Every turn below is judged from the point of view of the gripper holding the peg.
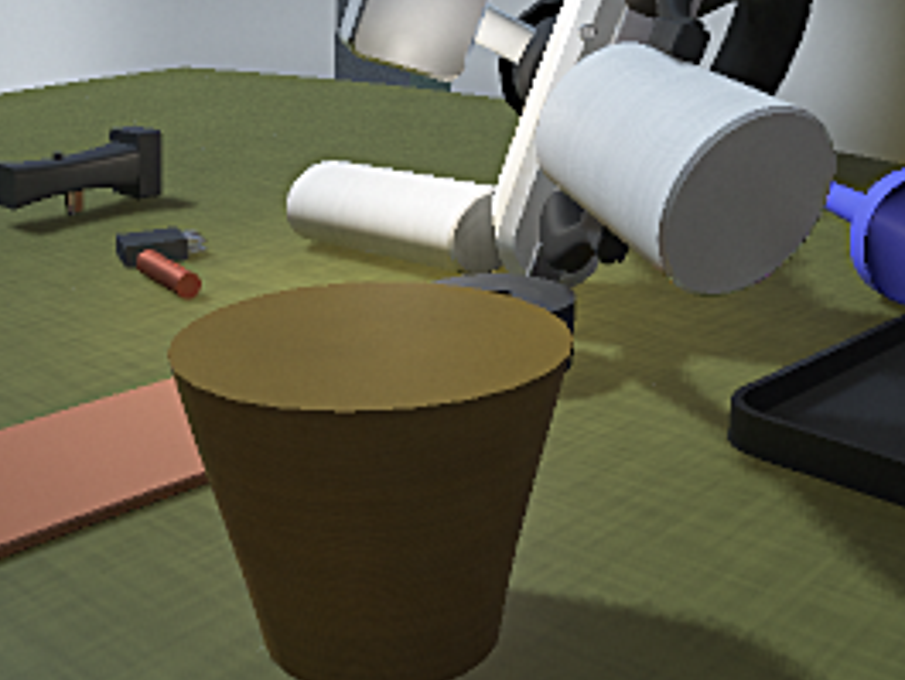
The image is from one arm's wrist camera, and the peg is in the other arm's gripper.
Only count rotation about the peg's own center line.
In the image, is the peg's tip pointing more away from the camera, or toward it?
Toward
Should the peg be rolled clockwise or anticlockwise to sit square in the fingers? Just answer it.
Clockwise
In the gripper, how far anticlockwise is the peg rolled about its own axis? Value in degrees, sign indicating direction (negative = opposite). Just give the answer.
22
